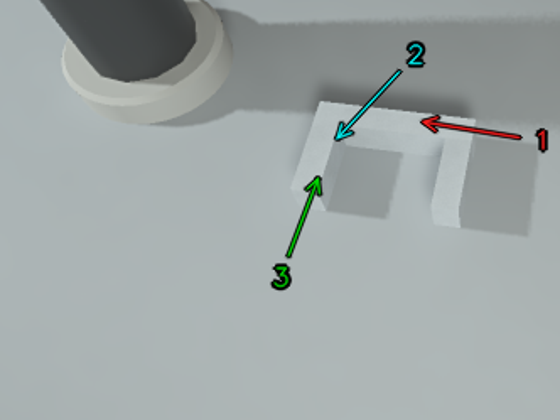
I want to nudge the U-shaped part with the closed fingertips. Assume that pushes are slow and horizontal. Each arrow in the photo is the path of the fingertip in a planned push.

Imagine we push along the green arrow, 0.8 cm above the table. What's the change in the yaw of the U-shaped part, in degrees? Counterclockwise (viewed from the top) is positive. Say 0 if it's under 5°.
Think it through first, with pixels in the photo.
The push goes from (288, 255) to (317, 178).
In the photo, it goes mostly up.
The center of mass is at (391, 152).
The push's line passes left of the center of mass.
Pushing up, left of the center of mass, turns it clockwise.
Answer: -17
